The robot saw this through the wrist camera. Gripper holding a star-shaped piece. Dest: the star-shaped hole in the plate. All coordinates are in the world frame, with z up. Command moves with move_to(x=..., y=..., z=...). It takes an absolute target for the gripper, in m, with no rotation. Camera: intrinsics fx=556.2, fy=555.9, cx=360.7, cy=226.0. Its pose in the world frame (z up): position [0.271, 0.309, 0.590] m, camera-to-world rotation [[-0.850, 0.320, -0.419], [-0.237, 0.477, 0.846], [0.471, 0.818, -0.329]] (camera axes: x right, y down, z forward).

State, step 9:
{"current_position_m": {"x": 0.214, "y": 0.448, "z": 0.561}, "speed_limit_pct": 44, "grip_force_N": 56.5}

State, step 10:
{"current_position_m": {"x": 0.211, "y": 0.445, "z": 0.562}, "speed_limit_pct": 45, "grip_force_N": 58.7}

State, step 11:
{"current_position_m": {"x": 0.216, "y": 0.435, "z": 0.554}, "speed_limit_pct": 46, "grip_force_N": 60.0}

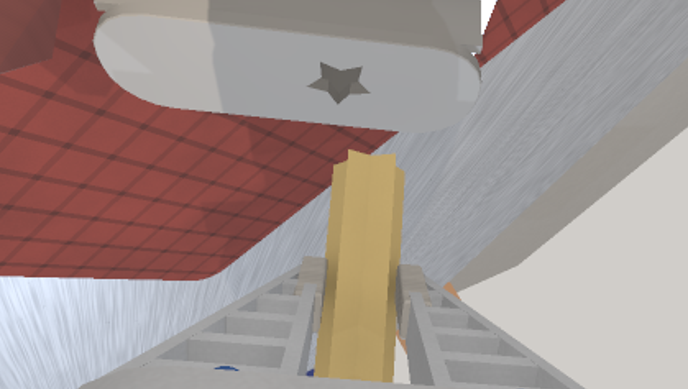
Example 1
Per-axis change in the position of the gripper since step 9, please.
{"x": 0.002, "y": -0.013, "z": -0.007}

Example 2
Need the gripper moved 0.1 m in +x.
move_to(x=0.316, y=0.435, z=0.554)
